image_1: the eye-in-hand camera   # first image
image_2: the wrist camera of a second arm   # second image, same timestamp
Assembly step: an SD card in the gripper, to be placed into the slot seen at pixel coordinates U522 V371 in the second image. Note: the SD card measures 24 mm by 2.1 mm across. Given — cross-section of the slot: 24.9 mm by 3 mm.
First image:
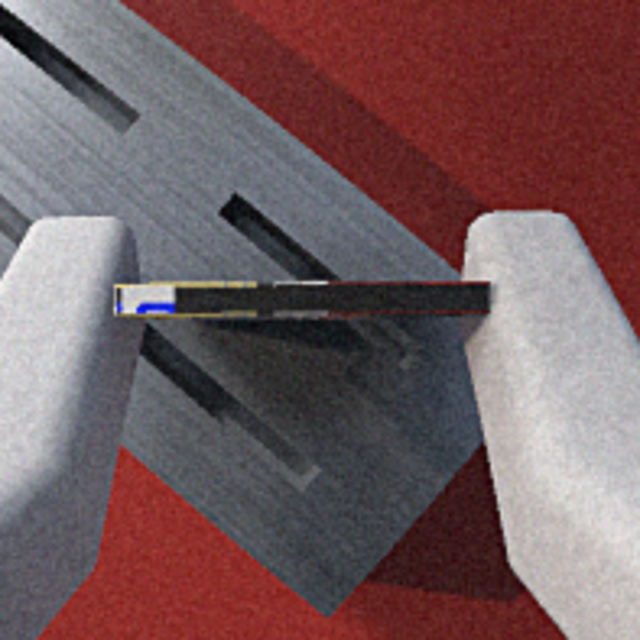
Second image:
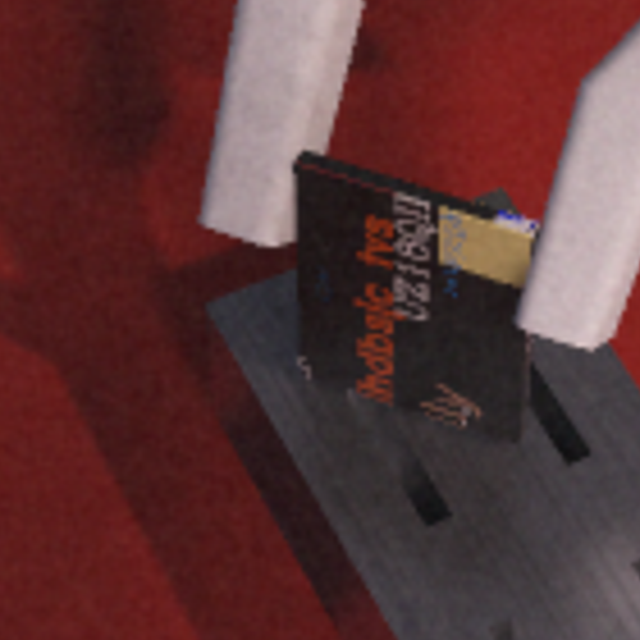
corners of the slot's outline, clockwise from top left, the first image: (133, 310), (320, 470), (301, 492), (114, 332)
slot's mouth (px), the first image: (216, 401)
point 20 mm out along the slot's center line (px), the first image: (192, 409)
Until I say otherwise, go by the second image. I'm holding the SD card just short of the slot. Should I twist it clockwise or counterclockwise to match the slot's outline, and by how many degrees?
Clockwise, 41 degrees.
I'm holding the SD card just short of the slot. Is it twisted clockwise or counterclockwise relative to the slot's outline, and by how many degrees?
Counterclockwise, 41 degrees.
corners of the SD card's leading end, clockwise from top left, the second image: (309, 360), (527, 431), (519, 446), (300, 375)
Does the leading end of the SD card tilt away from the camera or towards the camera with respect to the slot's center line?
towards
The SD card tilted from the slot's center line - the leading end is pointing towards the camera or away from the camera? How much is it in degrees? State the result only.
3° towards
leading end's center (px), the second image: (413, 403)
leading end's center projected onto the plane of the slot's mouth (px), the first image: (301, 310)
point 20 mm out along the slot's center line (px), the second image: (527, 252)
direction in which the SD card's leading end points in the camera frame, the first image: [0.06, 0.01, 1.00]
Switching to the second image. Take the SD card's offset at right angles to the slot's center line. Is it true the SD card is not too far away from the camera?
Yes
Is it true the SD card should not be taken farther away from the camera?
No
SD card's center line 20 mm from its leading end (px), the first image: (301, 303)
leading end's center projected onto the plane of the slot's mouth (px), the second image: (413, 413)
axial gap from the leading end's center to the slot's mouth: 2 mm
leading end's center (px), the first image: (301, 308)
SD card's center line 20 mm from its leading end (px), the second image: (414, 275)
